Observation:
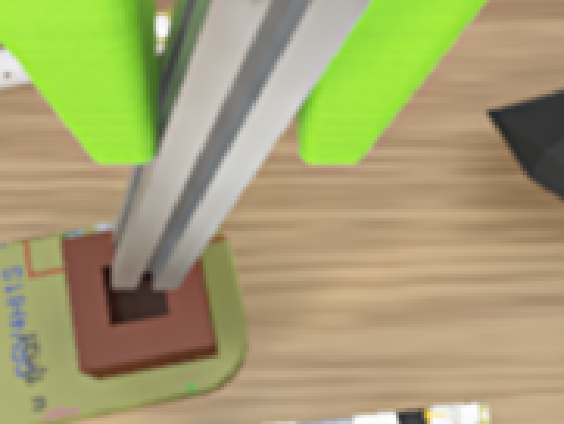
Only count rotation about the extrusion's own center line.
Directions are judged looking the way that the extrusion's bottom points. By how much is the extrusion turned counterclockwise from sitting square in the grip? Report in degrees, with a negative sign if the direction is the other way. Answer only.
0
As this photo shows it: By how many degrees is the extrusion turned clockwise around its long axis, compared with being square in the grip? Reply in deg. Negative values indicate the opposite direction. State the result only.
0
